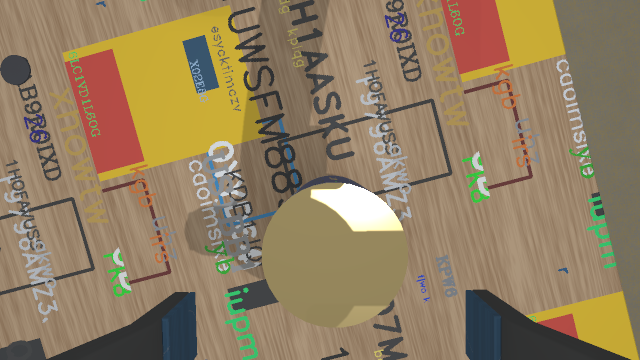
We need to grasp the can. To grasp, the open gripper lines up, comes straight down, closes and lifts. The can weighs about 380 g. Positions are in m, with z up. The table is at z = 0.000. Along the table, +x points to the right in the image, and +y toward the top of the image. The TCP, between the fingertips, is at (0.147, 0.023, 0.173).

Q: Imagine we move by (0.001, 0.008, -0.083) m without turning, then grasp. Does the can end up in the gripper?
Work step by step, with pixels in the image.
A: Open fingertips: (250, 245) and (411, 243)
Their height above the table: 0.090 m
Way in: clear.
The fingers overlap it by 0.020 m from their tips.
Width at the pads: 0.073 m
Once gripped, the pads press on it head-on.
Weight: about 380 g
Center of mass: (332, 234), 0.002 m horizontally from the middle of where it's gripped
The pads can hold that.
Answer: Yes.

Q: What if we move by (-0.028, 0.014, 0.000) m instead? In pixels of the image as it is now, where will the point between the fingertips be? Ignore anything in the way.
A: (245, 281)

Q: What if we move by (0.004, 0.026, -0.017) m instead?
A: (340, 235)

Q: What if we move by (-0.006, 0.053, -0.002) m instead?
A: (311, 164)

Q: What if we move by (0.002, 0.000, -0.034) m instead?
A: (333, 288)

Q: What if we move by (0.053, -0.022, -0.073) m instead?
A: (429, 304)

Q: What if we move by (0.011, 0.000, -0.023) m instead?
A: (358, 297)

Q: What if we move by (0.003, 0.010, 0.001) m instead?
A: (338, 294)
